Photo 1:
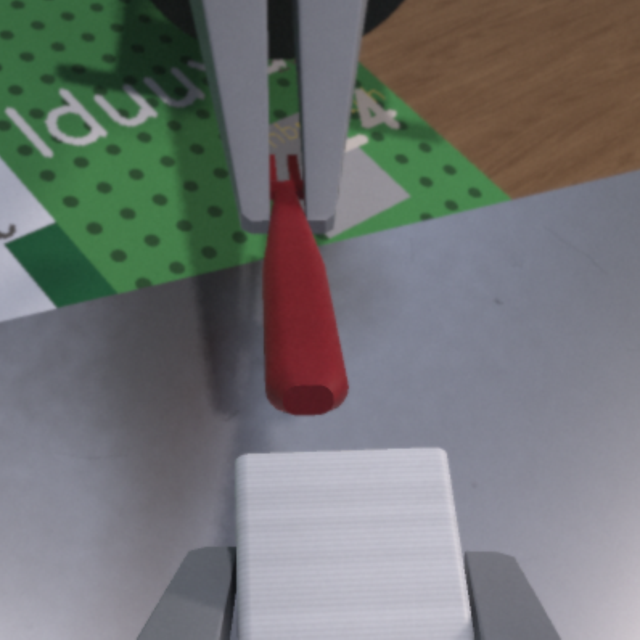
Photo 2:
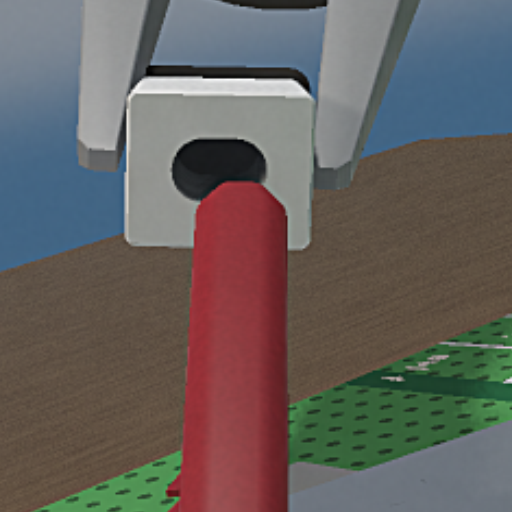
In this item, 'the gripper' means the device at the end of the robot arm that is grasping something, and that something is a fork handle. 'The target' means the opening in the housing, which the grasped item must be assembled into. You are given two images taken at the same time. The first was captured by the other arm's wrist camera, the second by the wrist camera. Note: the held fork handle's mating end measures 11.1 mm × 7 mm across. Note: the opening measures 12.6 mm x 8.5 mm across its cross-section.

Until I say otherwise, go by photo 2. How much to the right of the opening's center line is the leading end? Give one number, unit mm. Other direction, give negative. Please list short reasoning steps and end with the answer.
Leading end at [241, 195], opening at [219, 170]
Gap along the axis ≈ 14.6 mm
Pushed straight in, it lands at [239, 182]
Its miss has a component of 20.2 px to the right
Scale that way ≈ 7.63 px/mm
Offset = 20.2 / 7.63 = 2.6 mm
Answer: 2.6
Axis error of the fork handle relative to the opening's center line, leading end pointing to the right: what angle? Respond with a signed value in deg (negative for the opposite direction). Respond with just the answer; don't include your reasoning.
2
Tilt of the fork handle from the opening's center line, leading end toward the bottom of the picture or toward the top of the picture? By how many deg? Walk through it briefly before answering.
Leading end at [241, 195]
30 mm back along its center line: [237, 369]
If it were straight, that would be at [247, 229]
The difference has a component of 147.7 px toward the bottom of the picture
At about 9.16 px/mm, that's 147.7 / 9.16 = 16.1 mm
Its rear end leans asin(16.1 / 30) = 32° that way, so its leading end points toward the top of the picture
Answer: up, 32°
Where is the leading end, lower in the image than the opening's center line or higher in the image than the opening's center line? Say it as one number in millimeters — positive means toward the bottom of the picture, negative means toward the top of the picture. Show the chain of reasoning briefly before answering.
Leading end at [241, 195], opening at [219, 170]
Gap along the axis ≈ 14.6 mm
Pushed straight in, it lands at [239, 182]
Its miss has a component of 11.3 px toward the bottom of the picture
Scale that way ≈ 7.62 px/mm
Offset = 11.3 / 7.62 = 1.5 mm
Answer: 1.5
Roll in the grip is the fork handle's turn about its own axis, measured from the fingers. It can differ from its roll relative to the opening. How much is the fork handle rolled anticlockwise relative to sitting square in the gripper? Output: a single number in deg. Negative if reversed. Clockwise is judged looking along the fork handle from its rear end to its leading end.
-1
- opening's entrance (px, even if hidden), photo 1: [337, 494]
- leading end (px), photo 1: [308, 400]
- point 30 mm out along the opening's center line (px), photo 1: [321, 299]
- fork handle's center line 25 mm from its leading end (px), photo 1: [300, 332]
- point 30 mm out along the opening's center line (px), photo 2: [221, 198]
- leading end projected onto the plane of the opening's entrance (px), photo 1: [315, 500]
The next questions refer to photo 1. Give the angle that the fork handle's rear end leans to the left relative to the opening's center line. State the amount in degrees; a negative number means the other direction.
1
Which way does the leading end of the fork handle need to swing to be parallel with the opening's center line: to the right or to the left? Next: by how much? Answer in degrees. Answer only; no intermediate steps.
left, 1°
